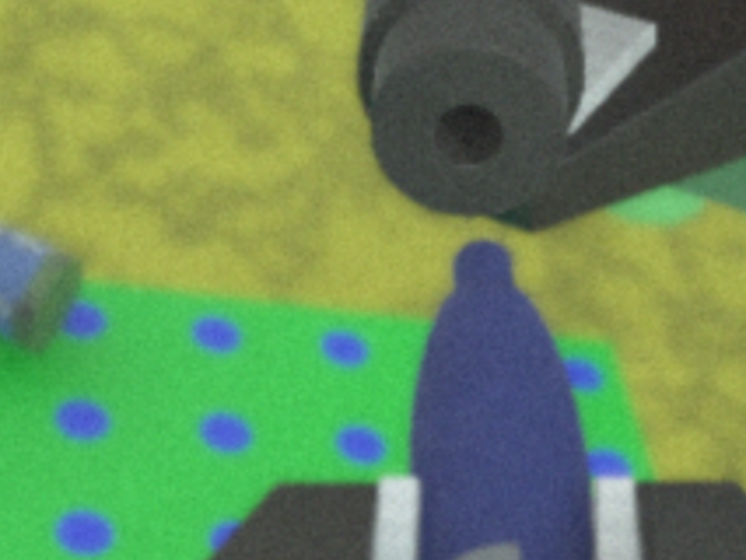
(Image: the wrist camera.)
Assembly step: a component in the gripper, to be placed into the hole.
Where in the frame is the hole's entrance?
(468, 136)

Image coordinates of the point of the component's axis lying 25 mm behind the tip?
(500, 500)

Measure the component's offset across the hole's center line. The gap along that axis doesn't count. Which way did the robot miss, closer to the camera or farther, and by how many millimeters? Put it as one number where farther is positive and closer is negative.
+6.9 mm

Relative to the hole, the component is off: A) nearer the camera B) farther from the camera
B

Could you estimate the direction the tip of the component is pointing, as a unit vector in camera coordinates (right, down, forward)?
[-0.02, -0.66, 0.75]

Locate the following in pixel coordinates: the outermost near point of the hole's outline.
(468, 105)

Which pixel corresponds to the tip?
(482, 263)

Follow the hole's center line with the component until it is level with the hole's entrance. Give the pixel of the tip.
(482, 219)

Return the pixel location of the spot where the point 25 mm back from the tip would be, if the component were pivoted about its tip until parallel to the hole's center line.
(478, 506)

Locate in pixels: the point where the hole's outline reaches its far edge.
(467, 166)

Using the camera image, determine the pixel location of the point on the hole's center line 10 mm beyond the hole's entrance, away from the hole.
(466, 214)

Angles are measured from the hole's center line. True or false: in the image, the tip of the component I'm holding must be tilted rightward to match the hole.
True

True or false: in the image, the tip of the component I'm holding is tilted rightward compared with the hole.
False

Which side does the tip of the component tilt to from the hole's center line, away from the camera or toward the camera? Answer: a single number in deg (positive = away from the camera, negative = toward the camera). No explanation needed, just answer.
+1
